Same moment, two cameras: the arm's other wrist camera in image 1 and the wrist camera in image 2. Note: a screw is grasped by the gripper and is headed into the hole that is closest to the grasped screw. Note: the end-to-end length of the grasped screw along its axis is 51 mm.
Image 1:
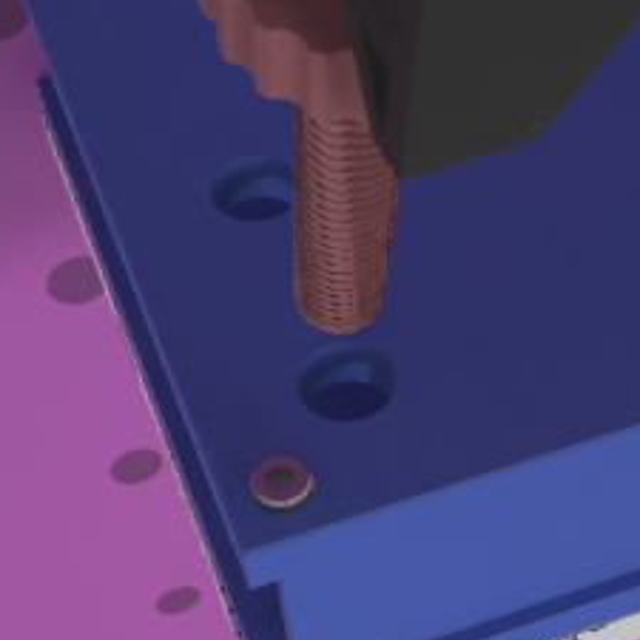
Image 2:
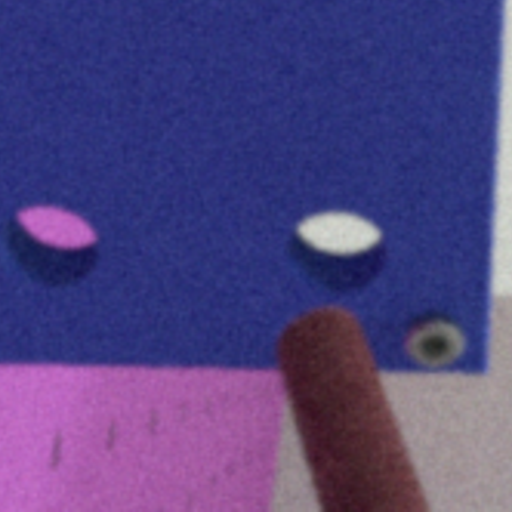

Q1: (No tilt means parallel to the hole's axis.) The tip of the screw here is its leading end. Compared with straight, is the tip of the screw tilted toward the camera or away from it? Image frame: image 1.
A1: The tip is tilted 19° away from the camera.
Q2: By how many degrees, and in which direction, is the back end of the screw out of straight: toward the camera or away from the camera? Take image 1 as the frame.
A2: 19°, toward the camera
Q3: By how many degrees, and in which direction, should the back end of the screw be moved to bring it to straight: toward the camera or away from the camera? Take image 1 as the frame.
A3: 19°, away from the camera
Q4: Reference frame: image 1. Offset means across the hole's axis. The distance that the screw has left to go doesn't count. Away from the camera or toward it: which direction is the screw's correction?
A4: Toward the camera.
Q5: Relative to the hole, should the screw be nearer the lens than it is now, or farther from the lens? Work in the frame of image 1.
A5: Nearer
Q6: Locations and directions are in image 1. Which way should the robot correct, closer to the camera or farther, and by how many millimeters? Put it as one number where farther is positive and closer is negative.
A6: -0.9 mm
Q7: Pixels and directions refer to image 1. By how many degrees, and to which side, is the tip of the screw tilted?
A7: 4° to the left
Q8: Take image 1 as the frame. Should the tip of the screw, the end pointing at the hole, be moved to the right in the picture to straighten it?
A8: Yes
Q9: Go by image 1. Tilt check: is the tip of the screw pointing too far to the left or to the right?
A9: left
